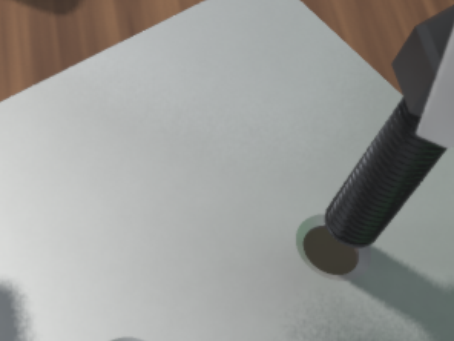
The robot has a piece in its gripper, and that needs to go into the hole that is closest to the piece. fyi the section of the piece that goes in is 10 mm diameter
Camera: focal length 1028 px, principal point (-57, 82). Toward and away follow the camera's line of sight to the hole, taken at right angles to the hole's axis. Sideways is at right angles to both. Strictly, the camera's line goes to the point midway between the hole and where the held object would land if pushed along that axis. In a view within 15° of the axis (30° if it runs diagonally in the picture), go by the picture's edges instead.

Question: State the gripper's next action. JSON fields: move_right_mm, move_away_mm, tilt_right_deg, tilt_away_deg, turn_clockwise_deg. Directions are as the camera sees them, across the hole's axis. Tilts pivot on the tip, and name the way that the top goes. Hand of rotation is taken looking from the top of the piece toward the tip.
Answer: {"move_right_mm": -0.2, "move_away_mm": -0.1, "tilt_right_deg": 0, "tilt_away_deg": 0, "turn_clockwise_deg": 0}
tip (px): (350, 225)
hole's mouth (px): (333, 246)
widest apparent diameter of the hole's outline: 60 px
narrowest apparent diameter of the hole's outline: 45 px
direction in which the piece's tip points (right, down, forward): [-0.04, 0.60, 0.80]
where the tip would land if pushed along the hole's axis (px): (334, 247)
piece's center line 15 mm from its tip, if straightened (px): (381, 181)
